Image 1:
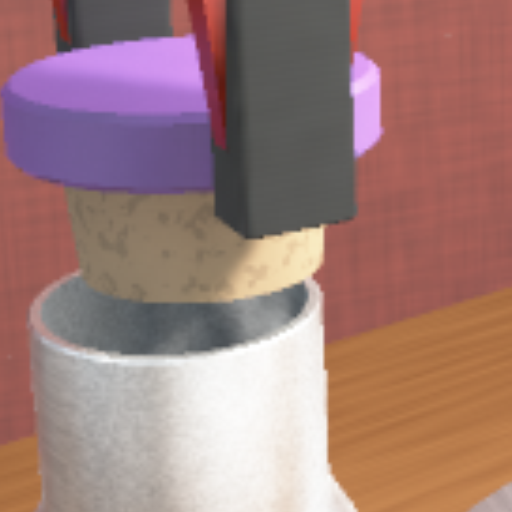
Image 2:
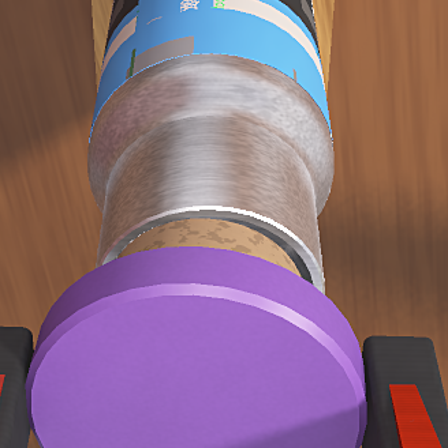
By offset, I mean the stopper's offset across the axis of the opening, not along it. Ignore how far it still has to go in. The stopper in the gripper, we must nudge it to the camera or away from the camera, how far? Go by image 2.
Away from the camera, 4 mm.
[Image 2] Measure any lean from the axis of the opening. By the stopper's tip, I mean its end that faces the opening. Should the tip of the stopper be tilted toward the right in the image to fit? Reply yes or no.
no
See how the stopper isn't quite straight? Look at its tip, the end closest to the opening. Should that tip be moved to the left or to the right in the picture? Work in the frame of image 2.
Left
